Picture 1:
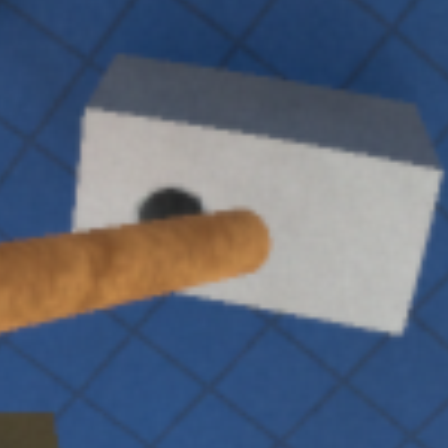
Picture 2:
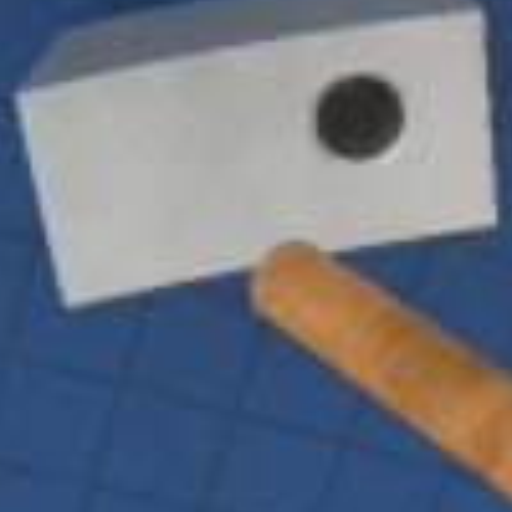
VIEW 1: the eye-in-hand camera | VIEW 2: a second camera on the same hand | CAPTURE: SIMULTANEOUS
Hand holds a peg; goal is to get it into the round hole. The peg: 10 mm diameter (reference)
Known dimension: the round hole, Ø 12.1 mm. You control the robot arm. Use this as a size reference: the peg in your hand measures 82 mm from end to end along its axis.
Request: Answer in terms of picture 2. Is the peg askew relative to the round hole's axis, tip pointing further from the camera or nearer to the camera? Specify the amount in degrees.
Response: 10.3 deg nearer
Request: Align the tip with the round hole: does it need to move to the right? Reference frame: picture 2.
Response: Yes
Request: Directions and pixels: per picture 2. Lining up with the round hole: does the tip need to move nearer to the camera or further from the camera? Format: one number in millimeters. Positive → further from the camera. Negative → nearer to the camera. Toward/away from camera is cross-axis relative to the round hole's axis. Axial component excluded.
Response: -10
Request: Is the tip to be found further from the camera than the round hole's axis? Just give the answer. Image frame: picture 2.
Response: Yes
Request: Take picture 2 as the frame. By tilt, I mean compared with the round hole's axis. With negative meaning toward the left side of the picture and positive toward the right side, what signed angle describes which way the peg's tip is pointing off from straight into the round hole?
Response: -30.9°
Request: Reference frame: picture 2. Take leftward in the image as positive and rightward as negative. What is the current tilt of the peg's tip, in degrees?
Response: 30.9°
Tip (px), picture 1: [241, 241]
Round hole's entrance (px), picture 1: [171, 222]
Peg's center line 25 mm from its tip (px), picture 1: [146, 259]
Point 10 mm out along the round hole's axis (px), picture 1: [165, 244]
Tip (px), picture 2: [286, 278]
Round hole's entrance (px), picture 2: [361, 121]
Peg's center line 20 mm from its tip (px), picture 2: [385, 347]
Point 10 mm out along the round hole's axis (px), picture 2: [366, 142]
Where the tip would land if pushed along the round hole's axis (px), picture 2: [282, 204]
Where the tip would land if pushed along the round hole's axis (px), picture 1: [247, 181]
